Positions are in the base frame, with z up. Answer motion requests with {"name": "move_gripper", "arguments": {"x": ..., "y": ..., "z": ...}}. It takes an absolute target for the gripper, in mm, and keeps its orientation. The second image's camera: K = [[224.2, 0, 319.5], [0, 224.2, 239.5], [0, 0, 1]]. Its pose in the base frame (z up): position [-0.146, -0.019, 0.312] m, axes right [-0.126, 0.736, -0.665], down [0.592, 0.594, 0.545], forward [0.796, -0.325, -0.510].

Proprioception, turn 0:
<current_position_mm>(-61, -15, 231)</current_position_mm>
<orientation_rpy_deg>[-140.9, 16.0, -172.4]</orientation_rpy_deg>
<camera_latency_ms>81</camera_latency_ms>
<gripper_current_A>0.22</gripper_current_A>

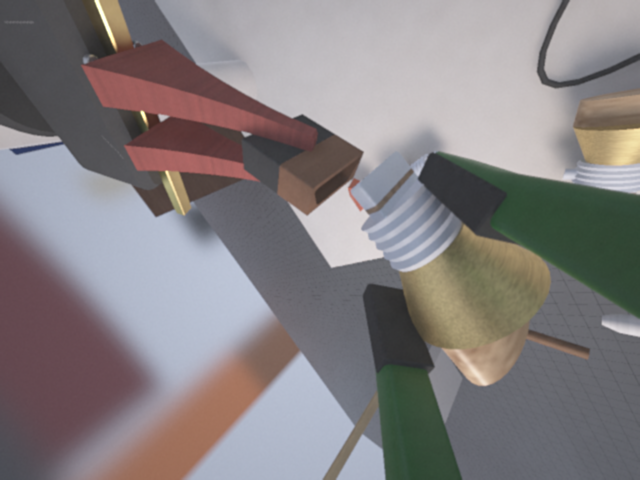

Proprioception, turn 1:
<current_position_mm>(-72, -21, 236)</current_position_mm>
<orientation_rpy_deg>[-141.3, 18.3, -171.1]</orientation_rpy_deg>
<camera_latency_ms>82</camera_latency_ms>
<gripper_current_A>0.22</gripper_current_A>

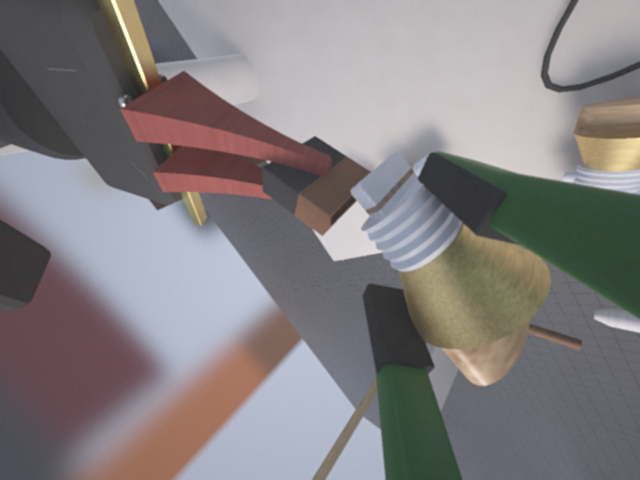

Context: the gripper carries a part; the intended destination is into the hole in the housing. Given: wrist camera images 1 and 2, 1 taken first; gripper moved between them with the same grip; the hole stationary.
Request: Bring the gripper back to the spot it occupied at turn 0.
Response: {"name": "move_gripper", "arguments": {"x": -61, "y": -15, "z": 231}}
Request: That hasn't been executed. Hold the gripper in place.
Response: {"name": "move_gripper", "arguments": {"x": -72, "y": -21, "z": 236}}
